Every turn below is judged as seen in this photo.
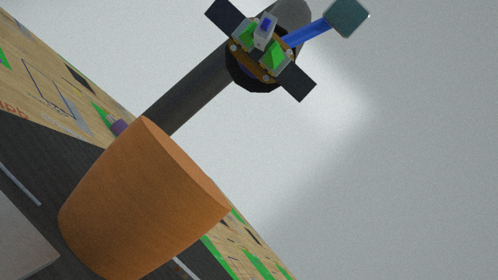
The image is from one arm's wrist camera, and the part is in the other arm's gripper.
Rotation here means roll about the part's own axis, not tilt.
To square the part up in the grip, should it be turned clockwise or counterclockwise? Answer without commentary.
Clockwise
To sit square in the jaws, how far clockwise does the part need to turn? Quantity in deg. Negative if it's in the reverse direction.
+14
